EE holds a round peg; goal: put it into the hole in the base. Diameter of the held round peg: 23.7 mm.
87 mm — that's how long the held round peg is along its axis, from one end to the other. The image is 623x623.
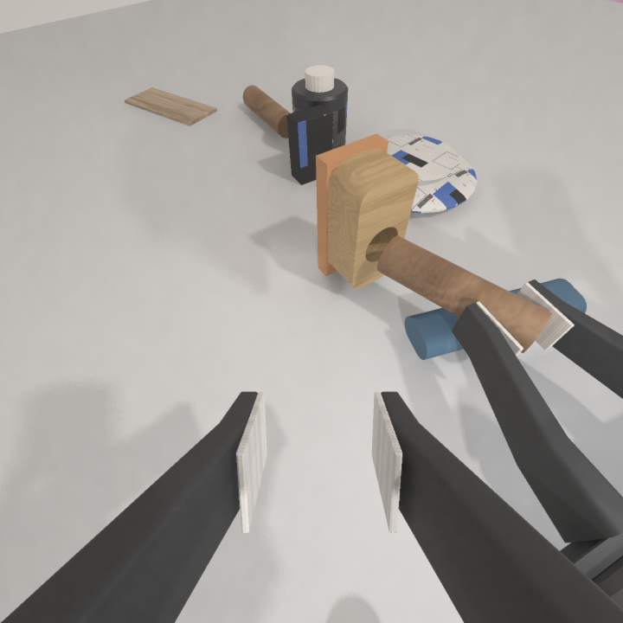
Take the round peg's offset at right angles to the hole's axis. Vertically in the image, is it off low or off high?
Low
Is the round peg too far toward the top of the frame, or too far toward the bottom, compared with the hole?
Too far toward the bottom
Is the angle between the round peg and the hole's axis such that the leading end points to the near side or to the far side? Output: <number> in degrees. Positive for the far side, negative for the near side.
-10
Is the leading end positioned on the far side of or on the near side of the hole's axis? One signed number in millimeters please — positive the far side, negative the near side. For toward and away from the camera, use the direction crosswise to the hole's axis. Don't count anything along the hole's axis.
0
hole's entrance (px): [381, 245]
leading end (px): [388, 254]
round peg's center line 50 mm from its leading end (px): [467, 296]
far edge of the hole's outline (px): [389, 251]
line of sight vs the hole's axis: 59°
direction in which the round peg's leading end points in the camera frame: [-0.76, -0.52, 0.39]
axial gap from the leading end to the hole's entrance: 8 mm
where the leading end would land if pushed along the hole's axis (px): [380, 246]
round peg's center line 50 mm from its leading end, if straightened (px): [452, 309]
